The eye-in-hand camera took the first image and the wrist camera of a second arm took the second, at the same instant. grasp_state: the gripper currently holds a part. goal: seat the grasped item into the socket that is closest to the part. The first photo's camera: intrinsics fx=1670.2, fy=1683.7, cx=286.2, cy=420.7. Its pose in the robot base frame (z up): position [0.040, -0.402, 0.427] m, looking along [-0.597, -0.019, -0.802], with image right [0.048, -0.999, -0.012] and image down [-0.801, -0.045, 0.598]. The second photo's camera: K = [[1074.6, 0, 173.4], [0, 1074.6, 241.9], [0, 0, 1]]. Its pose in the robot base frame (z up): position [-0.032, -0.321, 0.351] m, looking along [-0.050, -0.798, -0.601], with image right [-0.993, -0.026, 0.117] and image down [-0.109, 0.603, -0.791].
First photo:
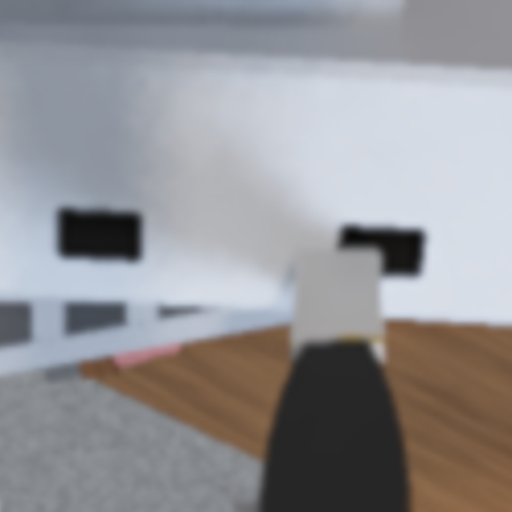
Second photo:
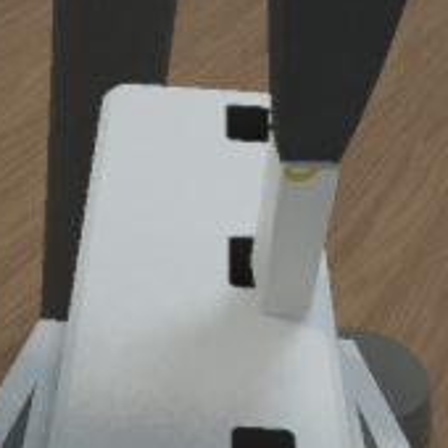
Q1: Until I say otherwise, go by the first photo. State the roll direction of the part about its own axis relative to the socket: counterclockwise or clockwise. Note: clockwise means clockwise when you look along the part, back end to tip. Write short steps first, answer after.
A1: Across its tip, its midline runs from (297, 273) to (378, 271)
Matched to the socket, that would run from (298, 270) to (378, 274)
So it's rolled about 5° counterclockwise
Final answer: counterclockwise

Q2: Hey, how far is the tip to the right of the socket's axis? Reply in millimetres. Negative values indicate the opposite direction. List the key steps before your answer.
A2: Tip at (338, 272), socket at (381, 251)
Gap along the axis ≈ 0.2 mm
Pushed straight in, it lands at (338, 271)
Its miss has a component of 43.4 px left
Scale that way ≈ 9.79 px/mm
Offset = 43.4 / 9.79 = 4.4 mm
Final answer: -4.4

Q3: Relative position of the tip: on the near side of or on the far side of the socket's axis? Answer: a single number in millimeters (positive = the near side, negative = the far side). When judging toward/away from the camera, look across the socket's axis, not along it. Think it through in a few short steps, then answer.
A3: The first photo: tip at (338, 272), socket at (381, 251)
The second photo: tip at (280, 287), socket at (254, 261)
Let g be the gap along the axis, d the offset away from the first photo's camera, and s the offset to the right in the first photo
s ≈ -4.4 mm
In the first photo it looks 1.9 mm out along the axis: 0.46 g + 0.89 d + 0.02 s = 1.9
In the second photo it looks -2.3 mm out along the axis: 0.78 g + 0.13 d + 0.61 s = -2.3
Solving: g = 0.1 mm, d = 2.2 mm
Final answer: -2.2
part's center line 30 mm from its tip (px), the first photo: (337, 440)
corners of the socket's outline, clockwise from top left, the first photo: (338, 222), (428, 227), (422, 280), (334, 275)
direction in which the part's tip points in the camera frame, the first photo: [0.03, -0.56, 0.83]
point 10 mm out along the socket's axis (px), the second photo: (265, 187)
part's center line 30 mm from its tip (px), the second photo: (324, 33)
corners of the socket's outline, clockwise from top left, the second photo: (227, 234), (279, 238), (284, 290), (228, 287)
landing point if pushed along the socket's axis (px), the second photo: (279, 288)
